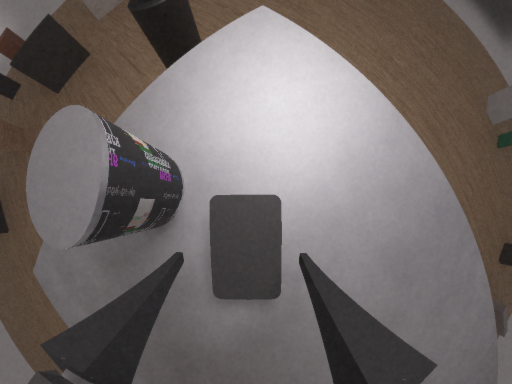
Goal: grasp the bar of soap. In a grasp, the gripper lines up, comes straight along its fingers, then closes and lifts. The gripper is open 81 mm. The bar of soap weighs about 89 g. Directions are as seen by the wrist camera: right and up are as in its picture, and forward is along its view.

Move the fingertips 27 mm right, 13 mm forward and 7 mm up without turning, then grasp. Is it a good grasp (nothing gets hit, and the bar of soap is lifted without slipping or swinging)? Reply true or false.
false

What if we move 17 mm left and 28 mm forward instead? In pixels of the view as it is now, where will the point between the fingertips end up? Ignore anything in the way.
[222, 247]

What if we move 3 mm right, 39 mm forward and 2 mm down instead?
[246, 246]
